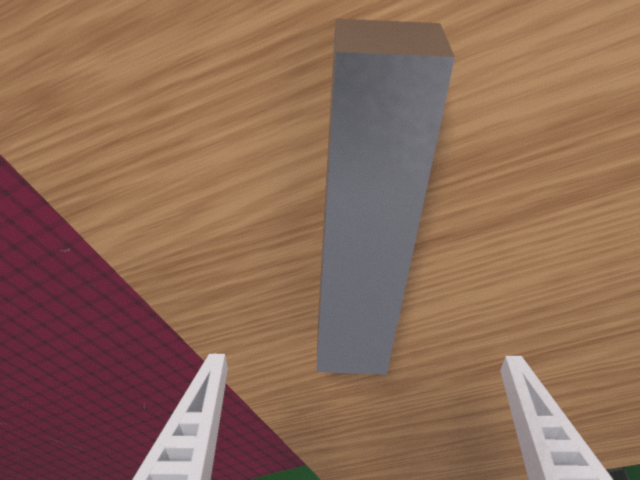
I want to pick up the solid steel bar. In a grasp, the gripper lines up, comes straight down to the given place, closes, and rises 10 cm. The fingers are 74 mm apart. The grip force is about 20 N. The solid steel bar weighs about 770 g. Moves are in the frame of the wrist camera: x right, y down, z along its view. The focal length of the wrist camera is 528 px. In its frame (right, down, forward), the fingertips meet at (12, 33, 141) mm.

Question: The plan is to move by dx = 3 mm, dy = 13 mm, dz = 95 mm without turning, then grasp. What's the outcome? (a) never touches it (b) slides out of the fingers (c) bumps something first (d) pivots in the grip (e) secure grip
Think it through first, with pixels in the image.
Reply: Open fingertips: (271, 341) and (436, 342)
Their height above the table: 8 mm
Way in: clear.
The fingers overlap it by 15 mm from their tips.
Width at the pads: 30 mm
Once gripped, the pads press on it head-on.
Weight: about 770 g
Center of mass: (366, 232), 69 mm horizontally from the middle of where it's gripped
That's more twist than the pads can resist.
Answer: d

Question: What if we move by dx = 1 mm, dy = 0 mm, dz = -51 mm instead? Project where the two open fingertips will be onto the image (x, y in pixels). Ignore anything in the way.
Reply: (182, 428) and (615, 433)

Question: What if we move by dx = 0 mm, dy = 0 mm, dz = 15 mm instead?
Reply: (235, 349) and (485, 351)

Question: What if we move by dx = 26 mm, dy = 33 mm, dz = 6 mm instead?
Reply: (324, 476) and (591, 478)

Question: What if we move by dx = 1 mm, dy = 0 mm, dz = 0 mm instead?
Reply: (231, 361) and (508, 363)

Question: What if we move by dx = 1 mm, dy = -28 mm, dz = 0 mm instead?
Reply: (228, 256) and (505, 258)

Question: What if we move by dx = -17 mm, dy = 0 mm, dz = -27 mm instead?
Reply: (125, 389) and (466, 392)
